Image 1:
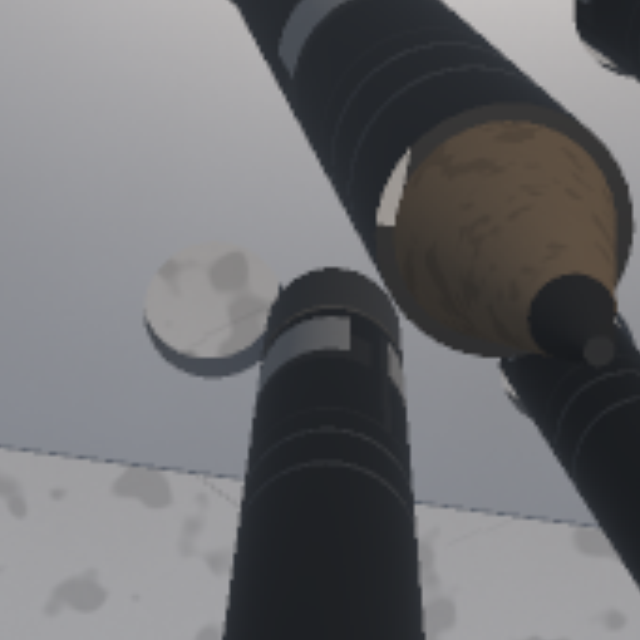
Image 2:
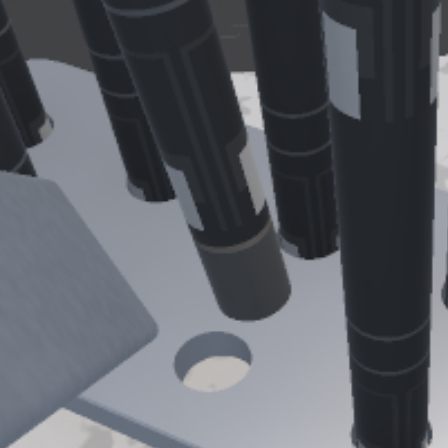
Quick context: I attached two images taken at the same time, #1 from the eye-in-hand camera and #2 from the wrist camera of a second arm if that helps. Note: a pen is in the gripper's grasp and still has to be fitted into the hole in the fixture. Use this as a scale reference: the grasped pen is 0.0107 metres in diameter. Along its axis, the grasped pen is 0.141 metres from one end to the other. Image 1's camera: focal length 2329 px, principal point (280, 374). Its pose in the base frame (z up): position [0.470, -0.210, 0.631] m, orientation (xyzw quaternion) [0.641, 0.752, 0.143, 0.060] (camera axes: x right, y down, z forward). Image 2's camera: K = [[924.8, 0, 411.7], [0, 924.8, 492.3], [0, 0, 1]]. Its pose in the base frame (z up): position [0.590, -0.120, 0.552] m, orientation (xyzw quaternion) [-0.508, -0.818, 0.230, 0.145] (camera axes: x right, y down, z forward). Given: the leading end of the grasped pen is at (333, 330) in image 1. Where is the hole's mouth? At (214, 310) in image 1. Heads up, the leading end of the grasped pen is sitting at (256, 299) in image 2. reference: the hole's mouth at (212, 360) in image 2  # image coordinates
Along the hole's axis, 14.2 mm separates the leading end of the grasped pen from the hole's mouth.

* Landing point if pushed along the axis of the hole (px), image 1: (314, 284)
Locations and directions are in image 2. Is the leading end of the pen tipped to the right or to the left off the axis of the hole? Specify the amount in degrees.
5 degrees right
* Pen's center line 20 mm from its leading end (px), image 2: (216, 182)
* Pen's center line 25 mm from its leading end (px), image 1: (330, 420)
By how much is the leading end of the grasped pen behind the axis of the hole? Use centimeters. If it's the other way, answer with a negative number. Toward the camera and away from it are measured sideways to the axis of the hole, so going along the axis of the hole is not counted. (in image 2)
-0.28
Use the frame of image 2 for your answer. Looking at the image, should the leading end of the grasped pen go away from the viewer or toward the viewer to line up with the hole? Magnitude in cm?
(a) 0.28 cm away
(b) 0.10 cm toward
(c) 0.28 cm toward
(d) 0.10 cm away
a
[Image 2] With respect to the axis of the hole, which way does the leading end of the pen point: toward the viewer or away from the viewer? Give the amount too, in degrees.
5 degrees toward
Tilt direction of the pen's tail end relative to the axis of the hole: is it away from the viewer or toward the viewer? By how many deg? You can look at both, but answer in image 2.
5 degrees away
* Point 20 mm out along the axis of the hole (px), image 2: (186, 267)
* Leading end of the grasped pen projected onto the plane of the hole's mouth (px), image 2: (268, 363)
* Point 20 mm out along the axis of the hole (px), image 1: (231, 379)
